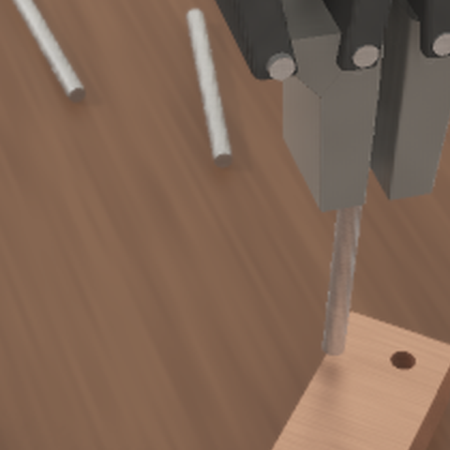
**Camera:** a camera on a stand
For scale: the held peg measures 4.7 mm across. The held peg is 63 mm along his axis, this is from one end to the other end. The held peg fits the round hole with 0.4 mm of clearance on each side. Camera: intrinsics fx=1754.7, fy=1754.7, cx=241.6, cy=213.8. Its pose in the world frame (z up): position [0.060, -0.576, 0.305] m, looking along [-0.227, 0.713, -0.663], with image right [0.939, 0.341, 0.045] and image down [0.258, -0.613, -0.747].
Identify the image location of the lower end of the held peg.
(333, 347)
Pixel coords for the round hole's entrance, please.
(403, 360)
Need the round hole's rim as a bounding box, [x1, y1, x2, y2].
[390, 351, 415, 369]
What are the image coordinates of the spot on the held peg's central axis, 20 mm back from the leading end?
(341, 279)
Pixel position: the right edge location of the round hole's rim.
(415, 362)
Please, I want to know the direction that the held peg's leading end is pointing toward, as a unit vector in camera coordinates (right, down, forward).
[-0.05, 0.75, 0.66]
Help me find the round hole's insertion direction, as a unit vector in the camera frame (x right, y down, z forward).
[-0.05, 0.75, 0.66]
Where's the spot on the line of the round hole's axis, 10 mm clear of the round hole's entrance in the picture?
(408, 327)
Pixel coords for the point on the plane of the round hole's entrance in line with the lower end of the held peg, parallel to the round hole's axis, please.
(332, 358)
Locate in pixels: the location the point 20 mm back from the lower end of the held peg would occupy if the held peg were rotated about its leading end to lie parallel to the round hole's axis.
(341, 279)
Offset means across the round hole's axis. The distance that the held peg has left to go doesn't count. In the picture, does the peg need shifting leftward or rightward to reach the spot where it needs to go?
It needs shifting rightward.
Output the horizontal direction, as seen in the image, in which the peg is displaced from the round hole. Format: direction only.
left
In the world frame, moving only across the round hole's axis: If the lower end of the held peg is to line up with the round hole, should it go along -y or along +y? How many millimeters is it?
5.3 mm +y
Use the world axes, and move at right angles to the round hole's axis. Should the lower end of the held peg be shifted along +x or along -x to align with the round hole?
+x
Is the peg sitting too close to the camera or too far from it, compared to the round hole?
Too close
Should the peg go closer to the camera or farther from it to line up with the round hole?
Farther
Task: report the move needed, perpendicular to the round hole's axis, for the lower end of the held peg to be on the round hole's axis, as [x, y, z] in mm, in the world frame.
[14.1, 5.3, 0.0]
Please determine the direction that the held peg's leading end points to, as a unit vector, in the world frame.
[0.00, 0.00, -1.00]
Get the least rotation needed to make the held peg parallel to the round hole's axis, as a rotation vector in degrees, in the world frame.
[0, 0, 0]
